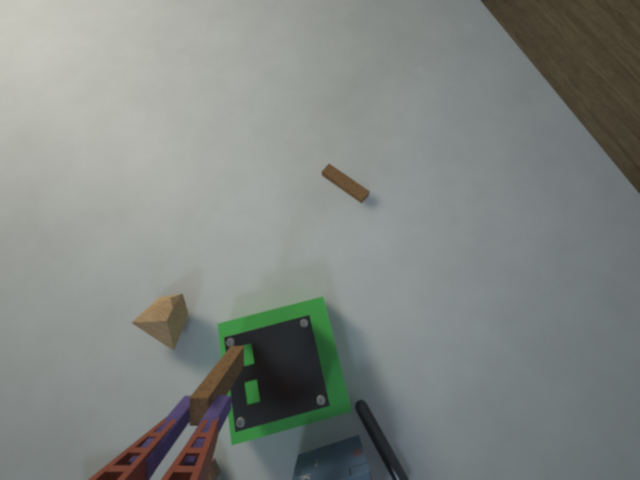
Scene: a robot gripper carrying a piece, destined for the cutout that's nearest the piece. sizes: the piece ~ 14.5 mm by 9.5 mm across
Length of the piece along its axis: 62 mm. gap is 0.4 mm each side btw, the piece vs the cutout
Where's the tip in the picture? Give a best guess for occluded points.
(237, 355)

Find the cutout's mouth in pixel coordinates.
(246, 354)

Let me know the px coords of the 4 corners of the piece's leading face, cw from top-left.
(231, 345), (244, 345), (244, 365), (231, 365)

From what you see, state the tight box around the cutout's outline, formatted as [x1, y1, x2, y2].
[238, 343, 254, 366]

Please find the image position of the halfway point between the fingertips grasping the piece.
(207, 402)

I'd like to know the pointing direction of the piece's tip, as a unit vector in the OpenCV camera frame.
[0.00, -0.02, 1.00]

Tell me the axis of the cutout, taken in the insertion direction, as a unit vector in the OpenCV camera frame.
[0.03, 0.32, 0.95]

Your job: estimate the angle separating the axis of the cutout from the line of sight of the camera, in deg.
17

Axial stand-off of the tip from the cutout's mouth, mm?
Can't tell exactly at this size: about 11 to 36 mm. A closer look would settle it.

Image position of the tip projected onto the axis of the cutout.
(239, 357)

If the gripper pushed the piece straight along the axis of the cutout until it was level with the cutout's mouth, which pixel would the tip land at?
(244, 353)

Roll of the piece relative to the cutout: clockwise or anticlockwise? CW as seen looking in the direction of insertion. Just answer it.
clockwise

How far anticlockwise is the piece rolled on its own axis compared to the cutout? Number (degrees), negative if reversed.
-14

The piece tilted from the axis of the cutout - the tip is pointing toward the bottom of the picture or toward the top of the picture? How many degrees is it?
19° up

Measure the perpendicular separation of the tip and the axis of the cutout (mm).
1.6
